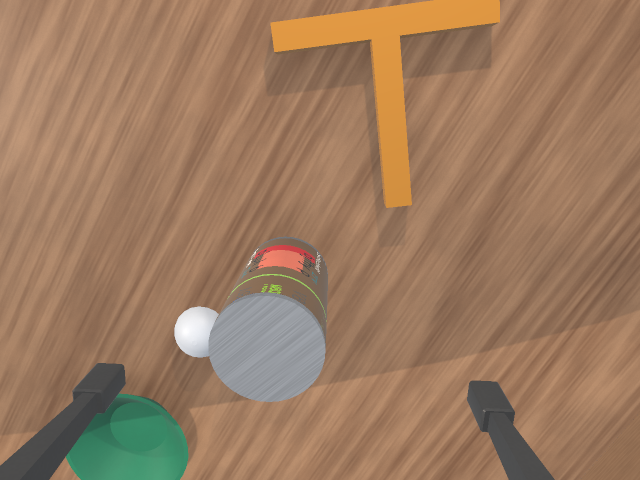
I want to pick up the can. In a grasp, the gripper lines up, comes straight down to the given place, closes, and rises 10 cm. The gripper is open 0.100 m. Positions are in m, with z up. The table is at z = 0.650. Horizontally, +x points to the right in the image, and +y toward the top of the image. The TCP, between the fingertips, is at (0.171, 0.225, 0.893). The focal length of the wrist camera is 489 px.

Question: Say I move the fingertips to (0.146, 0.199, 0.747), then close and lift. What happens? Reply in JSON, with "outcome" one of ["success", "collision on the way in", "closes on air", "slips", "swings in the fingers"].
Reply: {"outcome": "slips"}

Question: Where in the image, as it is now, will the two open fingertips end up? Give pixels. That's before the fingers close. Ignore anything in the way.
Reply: (189, 282) and (357, 289)

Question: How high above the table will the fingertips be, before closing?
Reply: 0.097 m

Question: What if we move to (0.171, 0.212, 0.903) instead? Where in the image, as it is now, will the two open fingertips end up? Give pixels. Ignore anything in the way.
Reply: (115, 433) and (473, 451)

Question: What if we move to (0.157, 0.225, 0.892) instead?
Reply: (80, 373) and (420, 389)

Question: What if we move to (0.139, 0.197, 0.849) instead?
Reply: (98, 377) and (351, 389)

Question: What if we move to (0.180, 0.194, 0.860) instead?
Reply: (193, 401) and (461, 414)
